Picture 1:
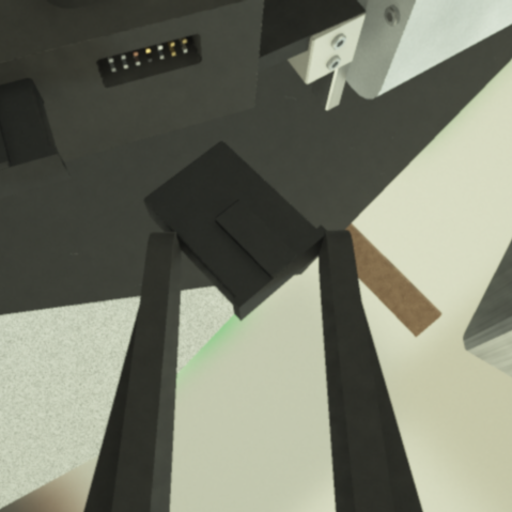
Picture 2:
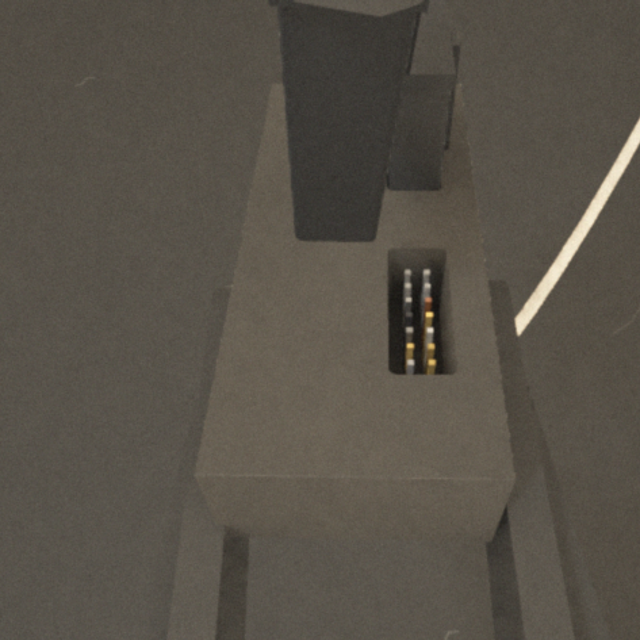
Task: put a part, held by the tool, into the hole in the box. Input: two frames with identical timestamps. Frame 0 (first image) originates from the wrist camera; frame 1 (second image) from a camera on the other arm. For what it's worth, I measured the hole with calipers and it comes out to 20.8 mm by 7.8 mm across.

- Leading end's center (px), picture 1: (185, 178)
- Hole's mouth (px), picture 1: (151, 61)
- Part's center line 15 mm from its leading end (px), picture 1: (234, 227)
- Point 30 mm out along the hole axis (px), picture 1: (200, 188)
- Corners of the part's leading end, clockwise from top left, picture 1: (141, 199), (222, 138), (225, 160), (150, 217)
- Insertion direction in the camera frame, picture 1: [-0.35, -0.90, 0.28]
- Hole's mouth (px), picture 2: (419, 306)
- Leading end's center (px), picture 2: (335, 146)
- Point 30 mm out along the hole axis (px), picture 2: (442, 66)
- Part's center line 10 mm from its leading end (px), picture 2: (338, 72)
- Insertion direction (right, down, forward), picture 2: [0.01, 0.61, 0.79]
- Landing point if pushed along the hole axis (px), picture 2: (343, 301)
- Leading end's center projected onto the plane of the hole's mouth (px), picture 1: (154, 94)

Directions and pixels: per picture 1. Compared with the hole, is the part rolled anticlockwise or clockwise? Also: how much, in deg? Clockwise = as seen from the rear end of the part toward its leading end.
2 degrees anticlockwise

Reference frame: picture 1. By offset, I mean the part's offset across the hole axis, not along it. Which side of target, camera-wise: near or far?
Far.

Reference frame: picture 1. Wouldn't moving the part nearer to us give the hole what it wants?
Yes

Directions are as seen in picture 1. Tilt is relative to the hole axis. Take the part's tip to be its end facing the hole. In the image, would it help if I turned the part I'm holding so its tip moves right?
Yes

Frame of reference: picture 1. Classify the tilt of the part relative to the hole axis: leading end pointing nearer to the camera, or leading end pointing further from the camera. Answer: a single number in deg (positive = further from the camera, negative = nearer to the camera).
2

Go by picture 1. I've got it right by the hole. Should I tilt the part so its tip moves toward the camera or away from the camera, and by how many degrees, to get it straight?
Tip toward the camera, 2°

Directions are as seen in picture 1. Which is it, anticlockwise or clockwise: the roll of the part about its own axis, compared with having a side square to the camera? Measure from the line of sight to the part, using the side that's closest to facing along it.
Clockwise
